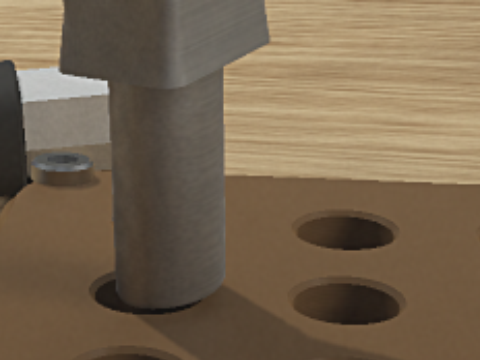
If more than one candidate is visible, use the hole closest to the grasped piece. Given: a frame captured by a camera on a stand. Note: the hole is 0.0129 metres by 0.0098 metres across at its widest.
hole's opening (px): (147, 290)
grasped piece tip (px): (171, 285)
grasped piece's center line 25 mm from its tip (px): (164, 20)
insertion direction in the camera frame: [0.00, 0.91, 0.41]
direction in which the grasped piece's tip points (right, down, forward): [0.07, 0.89, 0.46]
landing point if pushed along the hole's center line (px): (170, 293)

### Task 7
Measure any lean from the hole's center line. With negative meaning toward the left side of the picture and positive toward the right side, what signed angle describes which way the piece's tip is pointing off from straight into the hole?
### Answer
+4°

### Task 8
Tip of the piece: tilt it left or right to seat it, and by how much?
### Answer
Left by 4°

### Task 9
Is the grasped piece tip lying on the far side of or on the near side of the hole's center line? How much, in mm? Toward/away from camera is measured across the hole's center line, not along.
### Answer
near side, 0.9 mm

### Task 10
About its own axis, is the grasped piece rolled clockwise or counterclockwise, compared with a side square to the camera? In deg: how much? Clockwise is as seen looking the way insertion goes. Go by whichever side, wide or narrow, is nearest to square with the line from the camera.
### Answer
clockwise, 34°

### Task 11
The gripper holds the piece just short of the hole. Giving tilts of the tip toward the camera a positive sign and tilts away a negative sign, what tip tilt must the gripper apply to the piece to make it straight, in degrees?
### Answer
+4°

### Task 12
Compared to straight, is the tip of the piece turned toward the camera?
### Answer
No

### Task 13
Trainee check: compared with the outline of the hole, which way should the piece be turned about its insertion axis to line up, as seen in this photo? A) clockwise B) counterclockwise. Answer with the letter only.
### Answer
B

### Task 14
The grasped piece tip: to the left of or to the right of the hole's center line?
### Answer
right

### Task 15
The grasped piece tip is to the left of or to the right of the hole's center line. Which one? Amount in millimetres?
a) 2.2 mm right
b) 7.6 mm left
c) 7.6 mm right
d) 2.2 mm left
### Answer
a
